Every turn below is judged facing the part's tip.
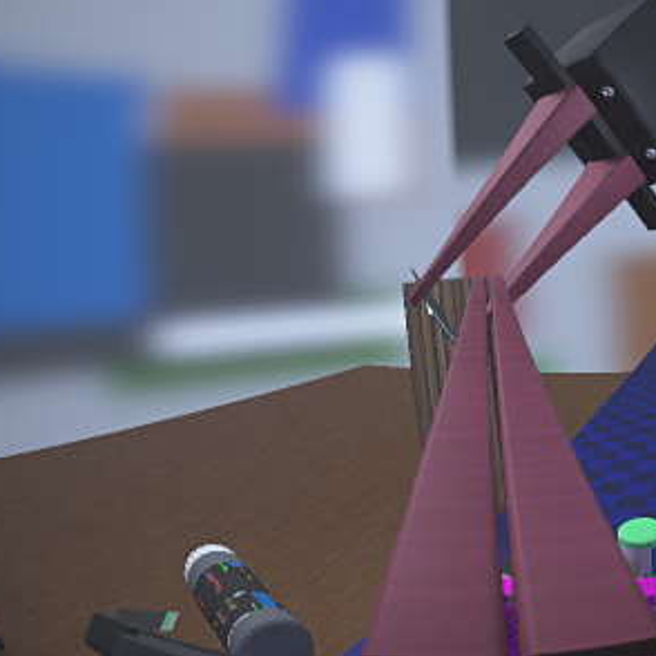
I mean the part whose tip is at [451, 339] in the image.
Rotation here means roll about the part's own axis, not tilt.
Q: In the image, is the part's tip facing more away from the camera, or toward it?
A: toward

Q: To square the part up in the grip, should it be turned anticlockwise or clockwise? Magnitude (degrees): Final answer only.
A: anticlockwise, 9.9 degrees
